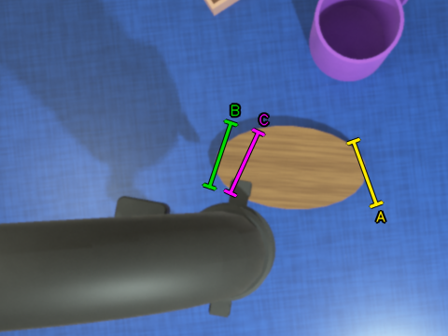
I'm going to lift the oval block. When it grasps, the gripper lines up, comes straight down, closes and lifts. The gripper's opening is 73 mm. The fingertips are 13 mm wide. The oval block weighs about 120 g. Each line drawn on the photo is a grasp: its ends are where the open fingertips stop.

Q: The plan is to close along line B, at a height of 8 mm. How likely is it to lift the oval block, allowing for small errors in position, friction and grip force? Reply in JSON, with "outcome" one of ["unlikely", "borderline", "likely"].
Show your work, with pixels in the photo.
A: Open fingertips: (209, 186) and (230, 123)
Way in: clear.
The fingers overlap it by 10 mm from their tips.
They meet a corner or a slope.
That's too steep for friction to hold.
Answer: {"outcome": "unlikely"}
